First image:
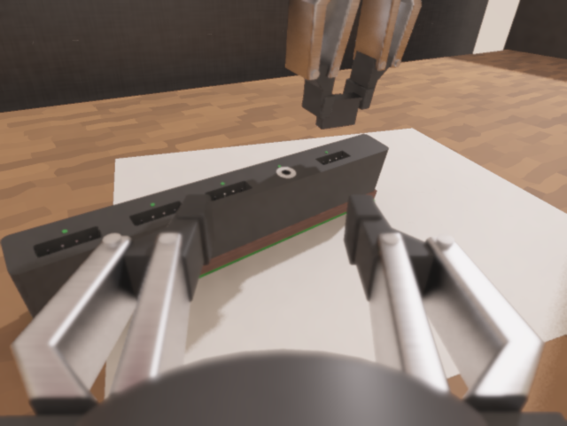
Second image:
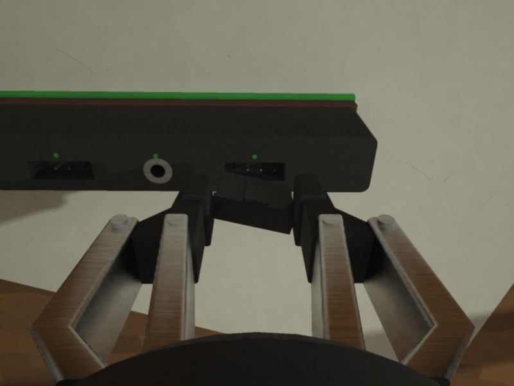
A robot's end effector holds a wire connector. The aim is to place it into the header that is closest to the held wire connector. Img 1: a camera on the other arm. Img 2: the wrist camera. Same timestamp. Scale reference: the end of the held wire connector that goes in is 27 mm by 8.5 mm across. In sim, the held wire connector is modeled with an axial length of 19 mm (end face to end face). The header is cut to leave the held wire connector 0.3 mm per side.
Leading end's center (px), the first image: (335,124)
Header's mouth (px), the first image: (333,157)
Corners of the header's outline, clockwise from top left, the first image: (314,158), (342,150), (351,156), (323,165)
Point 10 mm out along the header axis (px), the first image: (336,145)
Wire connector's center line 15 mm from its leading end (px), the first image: (339,103)
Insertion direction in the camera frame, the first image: [-0.12, 0.77, 0.63]
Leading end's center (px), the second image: (254,187)
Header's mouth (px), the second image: (254,171)
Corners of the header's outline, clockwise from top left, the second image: (222,162), (286,162), (285,181), (223,180)
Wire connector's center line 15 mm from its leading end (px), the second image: (252,208)
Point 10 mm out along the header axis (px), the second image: (254,182)
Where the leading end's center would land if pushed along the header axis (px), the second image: (254,161)
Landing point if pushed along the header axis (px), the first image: (328,154)
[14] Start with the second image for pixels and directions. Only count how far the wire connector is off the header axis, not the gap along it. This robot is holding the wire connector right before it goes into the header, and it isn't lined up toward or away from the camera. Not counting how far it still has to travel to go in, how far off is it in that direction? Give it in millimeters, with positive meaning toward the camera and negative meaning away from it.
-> +5.1 mm
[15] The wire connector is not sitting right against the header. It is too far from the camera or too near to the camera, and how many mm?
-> Too near to the camera, by 5.1 mm.
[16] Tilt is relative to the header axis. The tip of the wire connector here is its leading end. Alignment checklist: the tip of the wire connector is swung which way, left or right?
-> right
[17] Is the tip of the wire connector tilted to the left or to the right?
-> The tip is tilted to the right.
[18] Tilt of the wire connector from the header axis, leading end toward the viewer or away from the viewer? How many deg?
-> Away, 2°
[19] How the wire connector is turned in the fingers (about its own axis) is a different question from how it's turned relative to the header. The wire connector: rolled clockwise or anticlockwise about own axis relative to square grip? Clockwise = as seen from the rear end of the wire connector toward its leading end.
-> Clockwise
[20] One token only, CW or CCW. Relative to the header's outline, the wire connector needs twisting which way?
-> CCW
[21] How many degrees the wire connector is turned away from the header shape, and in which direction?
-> 13° clockwise
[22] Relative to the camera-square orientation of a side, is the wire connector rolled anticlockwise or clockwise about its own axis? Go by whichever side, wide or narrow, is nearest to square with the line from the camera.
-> Clockwise
